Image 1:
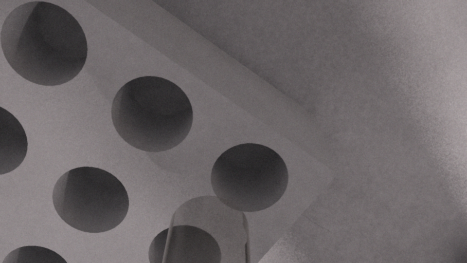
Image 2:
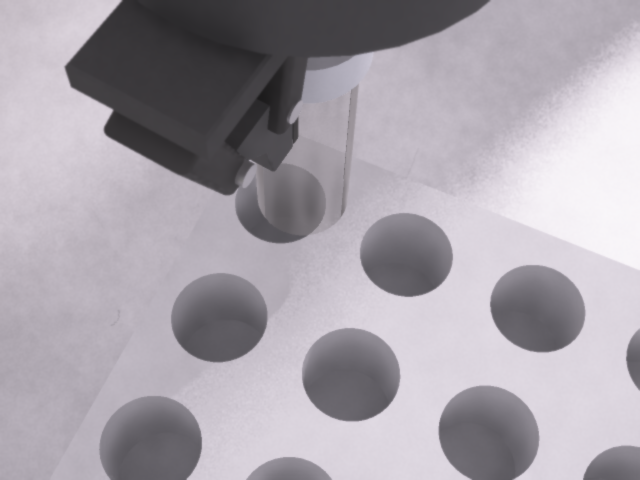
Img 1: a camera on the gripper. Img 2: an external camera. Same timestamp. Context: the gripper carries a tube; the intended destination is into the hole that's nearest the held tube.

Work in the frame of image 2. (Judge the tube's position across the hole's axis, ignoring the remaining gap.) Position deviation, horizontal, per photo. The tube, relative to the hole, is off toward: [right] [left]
Right
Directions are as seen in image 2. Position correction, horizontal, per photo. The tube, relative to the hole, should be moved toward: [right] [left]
Left
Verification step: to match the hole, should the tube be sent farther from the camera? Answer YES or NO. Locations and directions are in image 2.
YES
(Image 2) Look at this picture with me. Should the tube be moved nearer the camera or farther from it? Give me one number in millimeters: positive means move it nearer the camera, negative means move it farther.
-10.8 mm
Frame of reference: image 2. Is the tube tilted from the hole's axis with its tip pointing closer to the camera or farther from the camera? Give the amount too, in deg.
0°
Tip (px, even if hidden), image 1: [209, 228]
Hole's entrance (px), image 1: [249, 178]
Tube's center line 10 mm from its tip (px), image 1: [207, 250]
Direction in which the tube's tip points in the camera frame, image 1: [0.00, -0.39, 0.92]
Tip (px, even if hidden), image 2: [302, 197]
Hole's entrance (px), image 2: [280, 202]
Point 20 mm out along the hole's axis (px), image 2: [279, 163]
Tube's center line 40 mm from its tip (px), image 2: [304, 103]
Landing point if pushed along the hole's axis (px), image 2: [302, 239]
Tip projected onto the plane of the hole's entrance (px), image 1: [212, 188]
